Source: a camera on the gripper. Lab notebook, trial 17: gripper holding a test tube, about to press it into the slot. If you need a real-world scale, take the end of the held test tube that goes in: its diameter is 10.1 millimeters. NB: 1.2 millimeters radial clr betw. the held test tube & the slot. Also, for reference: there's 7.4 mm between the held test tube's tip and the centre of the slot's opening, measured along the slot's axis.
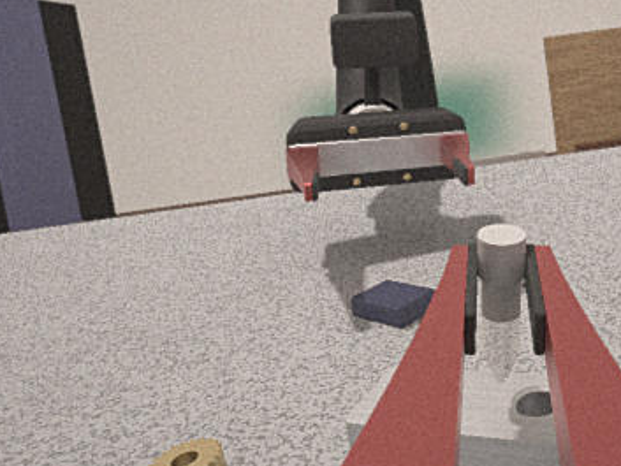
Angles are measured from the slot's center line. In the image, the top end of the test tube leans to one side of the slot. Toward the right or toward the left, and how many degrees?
Toward the right, 7°
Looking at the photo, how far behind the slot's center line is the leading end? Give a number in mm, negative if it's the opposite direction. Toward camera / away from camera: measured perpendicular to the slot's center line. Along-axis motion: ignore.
-1
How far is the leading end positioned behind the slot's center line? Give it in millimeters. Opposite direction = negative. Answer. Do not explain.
-1
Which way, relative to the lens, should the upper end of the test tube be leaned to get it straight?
Away from the lens
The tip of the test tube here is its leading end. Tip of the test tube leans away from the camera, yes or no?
Yes
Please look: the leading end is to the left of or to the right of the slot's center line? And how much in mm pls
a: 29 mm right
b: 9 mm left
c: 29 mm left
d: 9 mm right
b
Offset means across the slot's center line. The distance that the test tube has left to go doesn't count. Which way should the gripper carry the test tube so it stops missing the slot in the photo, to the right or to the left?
It should carry it to the right.
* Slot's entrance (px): [538, 399]
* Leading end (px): [500, 380]
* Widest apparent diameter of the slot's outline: 46 px
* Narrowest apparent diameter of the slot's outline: 26 px
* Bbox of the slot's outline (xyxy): [515, 387, 561, 413]
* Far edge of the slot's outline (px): [536, 387]
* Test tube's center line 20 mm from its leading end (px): [501, 313]
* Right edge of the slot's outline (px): [561, 396]
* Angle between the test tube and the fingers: 90 degrees
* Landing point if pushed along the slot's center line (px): [504, 406]
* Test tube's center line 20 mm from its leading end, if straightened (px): [490, 308]
